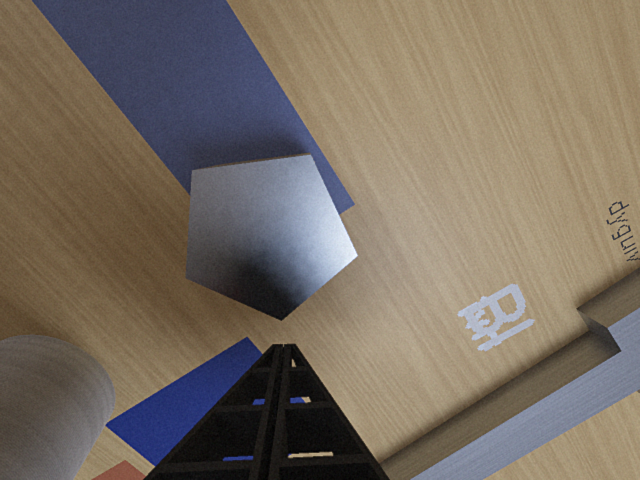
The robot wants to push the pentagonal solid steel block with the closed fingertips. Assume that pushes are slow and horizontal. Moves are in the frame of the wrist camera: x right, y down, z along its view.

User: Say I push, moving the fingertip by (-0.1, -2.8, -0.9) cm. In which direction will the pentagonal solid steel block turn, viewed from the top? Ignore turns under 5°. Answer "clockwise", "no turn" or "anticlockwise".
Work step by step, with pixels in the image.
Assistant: The push goes from (284, 349) to (276, 271).
In the image, it goes mostly up.
The center of mass is at (272, 227).
The push's line passes through the center of mass.
Pushing up, through the center of mass, slides it with almost no turn.
Answer: no turn

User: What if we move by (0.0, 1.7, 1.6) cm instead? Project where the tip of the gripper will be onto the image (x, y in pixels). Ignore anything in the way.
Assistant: (289, 376)

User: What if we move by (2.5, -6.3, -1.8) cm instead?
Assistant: (363, 152)
